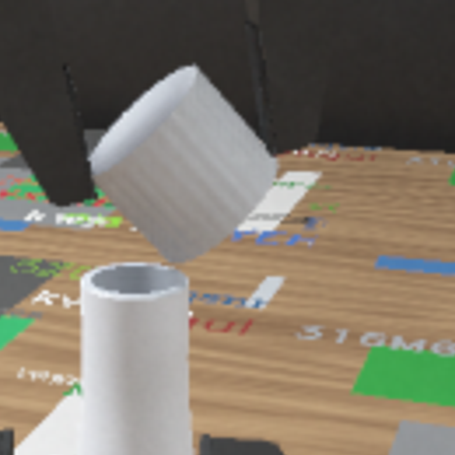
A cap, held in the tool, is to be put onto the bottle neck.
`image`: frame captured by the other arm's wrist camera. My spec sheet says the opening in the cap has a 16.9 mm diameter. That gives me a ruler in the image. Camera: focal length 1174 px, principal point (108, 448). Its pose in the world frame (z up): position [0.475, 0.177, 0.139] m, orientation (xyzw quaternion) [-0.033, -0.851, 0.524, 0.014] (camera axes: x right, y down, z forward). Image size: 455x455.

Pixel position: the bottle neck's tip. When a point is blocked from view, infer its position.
(135, 279)
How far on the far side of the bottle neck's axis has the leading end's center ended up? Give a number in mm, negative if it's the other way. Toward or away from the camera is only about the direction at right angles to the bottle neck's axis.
8
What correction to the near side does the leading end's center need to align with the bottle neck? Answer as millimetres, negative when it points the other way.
8
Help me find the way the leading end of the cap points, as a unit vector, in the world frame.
[-0.68, -0.02, -0.74]
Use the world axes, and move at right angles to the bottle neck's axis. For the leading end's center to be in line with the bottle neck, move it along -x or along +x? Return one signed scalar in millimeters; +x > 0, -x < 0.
13
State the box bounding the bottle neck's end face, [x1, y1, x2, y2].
[80, 262, 189, 297]
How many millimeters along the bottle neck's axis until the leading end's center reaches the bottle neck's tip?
8 mm
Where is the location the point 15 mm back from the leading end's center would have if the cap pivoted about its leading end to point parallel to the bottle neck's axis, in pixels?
(224, 107)
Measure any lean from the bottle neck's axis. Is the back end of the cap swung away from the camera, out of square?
No
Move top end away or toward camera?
away
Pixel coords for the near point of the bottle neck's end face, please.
(133, 297)
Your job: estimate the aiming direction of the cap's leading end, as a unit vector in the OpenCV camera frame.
[0.68, 0.62, 0.39]
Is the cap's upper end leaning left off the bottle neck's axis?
Yes
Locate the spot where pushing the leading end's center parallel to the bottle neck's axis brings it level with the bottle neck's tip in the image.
(219, 263)
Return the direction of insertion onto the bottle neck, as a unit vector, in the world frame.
[0.00, 0.00, -1.00]
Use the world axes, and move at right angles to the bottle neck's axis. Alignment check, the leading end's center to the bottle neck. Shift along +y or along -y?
+y
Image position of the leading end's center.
(220, 209)
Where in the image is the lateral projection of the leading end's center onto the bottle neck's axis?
(135, 223)
